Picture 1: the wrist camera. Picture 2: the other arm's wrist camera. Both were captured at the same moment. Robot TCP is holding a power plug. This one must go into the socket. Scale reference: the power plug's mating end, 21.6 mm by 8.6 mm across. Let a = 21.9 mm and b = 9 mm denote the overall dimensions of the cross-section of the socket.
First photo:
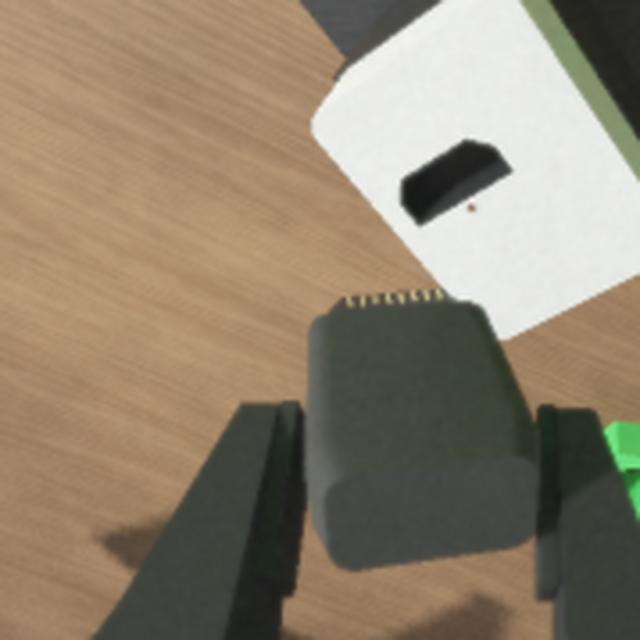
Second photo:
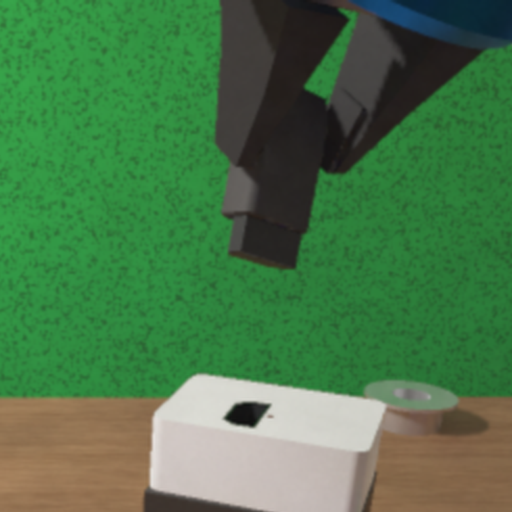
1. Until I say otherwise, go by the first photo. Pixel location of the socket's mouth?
(449, 180)
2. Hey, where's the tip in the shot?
(394, 318)
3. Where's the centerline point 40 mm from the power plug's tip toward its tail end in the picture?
(427, 478)
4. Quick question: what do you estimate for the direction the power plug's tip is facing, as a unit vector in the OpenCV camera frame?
[-0.20, -0.38, 0.90]
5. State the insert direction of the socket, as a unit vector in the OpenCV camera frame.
[0.09, -0.56, 0.83]
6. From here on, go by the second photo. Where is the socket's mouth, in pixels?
(246, 413)
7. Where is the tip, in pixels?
(257, 261)
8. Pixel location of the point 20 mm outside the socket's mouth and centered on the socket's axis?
(253, 348)
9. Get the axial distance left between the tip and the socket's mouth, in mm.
45.2 mm
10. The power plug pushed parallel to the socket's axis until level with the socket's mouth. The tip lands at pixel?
(242, 414)
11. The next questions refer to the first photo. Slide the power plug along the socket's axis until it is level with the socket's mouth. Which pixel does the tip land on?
(440, 180)
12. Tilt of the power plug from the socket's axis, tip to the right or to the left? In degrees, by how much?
Left, 12.4°
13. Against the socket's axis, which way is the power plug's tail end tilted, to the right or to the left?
Right
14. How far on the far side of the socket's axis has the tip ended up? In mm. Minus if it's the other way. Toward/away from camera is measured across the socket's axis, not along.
0.5
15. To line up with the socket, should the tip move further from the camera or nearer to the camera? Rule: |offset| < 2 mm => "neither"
neither
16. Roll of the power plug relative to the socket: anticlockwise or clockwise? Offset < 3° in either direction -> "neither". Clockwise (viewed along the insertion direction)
Clockwise
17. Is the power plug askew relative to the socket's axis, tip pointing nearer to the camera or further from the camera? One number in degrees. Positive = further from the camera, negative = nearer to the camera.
16.0
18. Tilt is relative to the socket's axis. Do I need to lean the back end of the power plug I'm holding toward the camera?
No.
